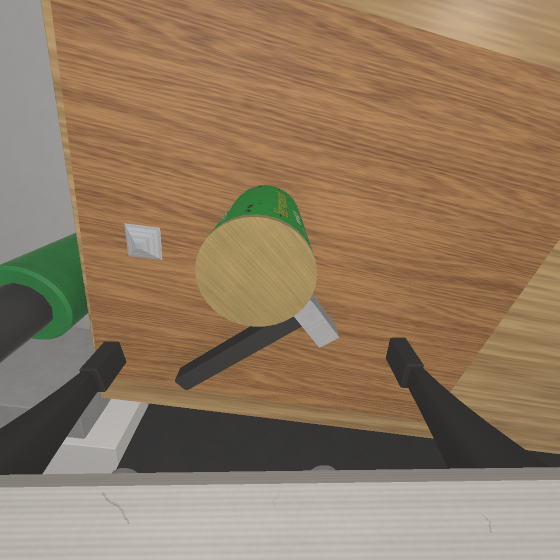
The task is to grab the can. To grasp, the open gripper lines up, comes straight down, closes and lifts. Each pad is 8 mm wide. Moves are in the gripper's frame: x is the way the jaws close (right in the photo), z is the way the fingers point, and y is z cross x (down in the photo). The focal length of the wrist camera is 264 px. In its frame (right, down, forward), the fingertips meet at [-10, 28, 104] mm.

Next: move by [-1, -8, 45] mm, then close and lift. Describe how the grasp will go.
The fingers miss it, and close on air.
